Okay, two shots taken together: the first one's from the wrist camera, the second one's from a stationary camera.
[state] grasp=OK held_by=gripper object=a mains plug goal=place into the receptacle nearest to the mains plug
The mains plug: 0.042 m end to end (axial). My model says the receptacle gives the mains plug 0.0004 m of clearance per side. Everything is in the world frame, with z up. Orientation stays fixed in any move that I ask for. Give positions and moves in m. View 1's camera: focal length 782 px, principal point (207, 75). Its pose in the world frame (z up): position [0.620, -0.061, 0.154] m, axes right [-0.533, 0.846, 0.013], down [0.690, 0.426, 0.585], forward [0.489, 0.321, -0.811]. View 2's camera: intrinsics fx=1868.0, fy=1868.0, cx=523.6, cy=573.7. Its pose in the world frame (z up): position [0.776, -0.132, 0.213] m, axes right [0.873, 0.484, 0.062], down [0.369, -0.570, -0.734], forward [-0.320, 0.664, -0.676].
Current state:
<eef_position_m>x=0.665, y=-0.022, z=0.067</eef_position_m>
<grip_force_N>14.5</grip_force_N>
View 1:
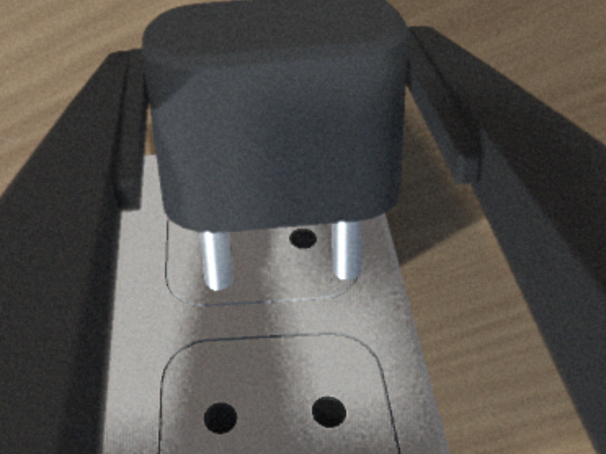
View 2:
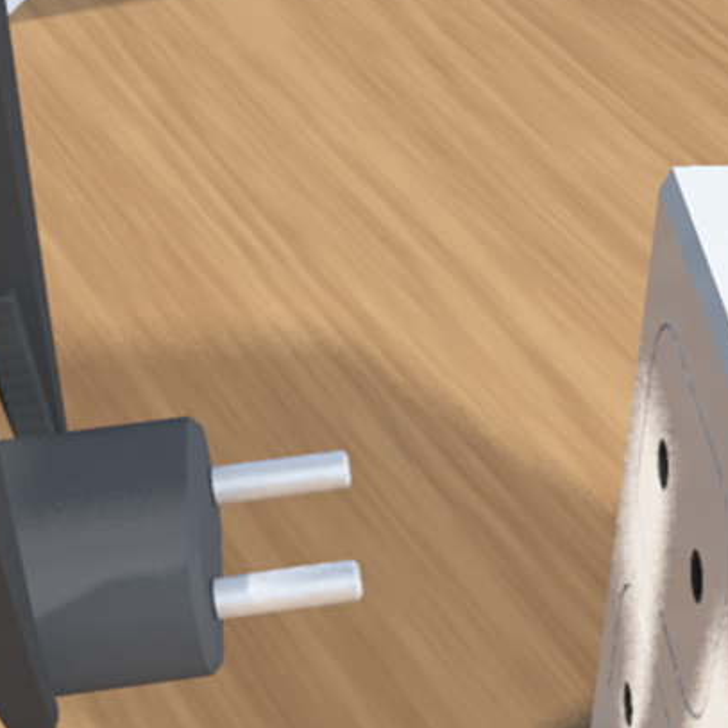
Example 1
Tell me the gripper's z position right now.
0.067 m
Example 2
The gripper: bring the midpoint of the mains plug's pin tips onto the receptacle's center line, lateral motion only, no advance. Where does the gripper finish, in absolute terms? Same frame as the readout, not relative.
x=0.666, y=-0.024, z=0.068
